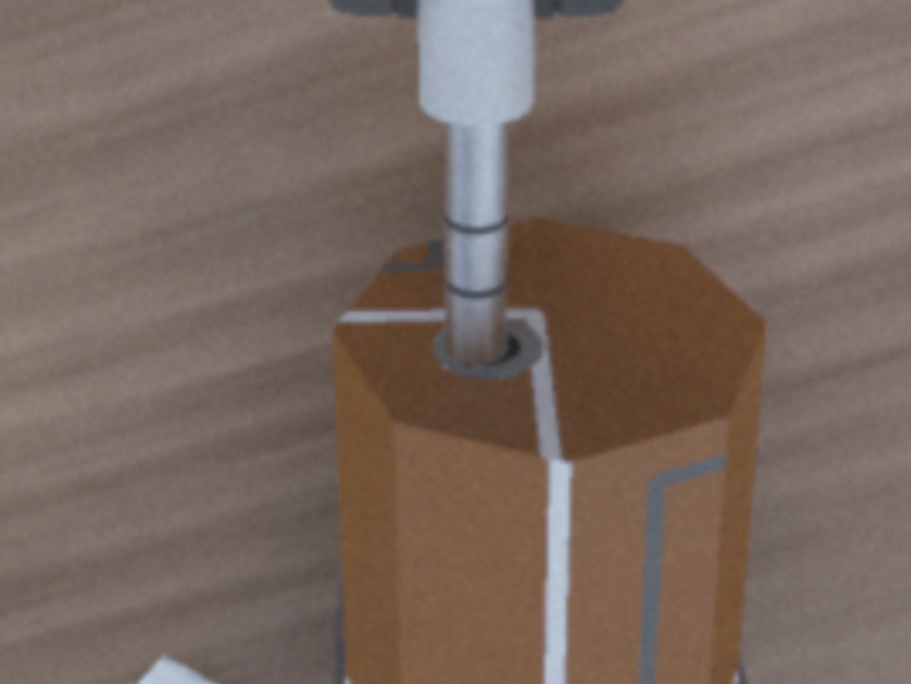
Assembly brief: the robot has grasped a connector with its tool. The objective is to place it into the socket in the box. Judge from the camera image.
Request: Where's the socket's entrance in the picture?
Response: [488, 346]
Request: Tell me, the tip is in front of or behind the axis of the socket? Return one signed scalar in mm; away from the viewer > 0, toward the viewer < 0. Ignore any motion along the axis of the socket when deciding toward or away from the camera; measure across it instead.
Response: -2
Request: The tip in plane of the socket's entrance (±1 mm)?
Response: yes
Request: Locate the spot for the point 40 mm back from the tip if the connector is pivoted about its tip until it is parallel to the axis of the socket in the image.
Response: [476, 8]
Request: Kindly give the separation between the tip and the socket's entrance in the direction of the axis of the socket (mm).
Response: 0 mm
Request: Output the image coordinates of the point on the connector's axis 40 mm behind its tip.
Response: [476, 7]
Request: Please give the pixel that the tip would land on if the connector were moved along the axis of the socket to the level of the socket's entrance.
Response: [476, 357]
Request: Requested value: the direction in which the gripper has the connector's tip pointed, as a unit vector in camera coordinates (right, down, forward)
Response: [0.00, 0.91, 0.41]
